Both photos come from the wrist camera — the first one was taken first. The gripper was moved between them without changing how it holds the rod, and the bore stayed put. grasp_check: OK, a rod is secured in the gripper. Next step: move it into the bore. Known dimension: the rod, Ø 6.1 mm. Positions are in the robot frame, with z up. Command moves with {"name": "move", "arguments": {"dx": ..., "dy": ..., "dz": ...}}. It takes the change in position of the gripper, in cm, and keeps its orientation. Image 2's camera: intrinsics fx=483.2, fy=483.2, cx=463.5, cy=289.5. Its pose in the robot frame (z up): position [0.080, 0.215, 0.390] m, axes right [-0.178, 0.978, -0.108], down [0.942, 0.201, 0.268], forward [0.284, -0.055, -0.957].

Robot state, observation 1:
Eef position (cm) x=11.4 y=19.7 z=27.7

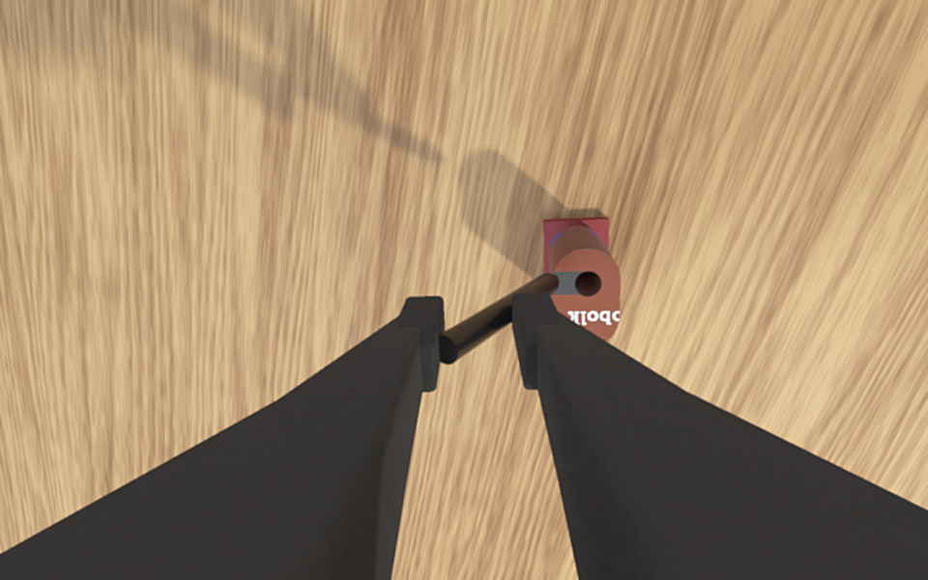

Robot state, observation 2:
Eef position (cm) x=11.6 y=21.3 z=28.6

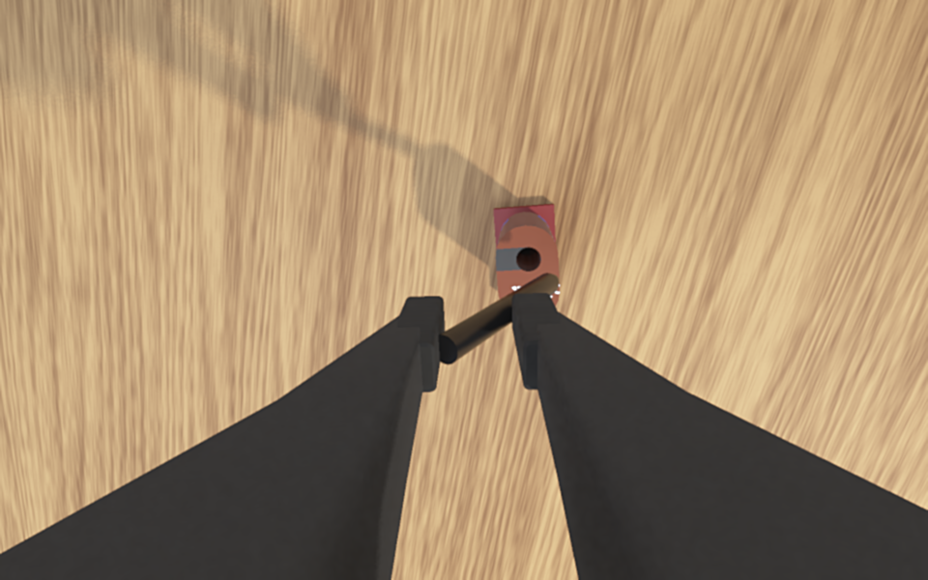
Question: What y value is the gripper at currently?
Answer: 21.3 cm

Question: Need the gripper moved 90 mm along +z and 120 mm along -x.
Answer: {"name": "move", "arguments": {"dx": -12.0, "dy": 0.0, "dz": 9.0}}
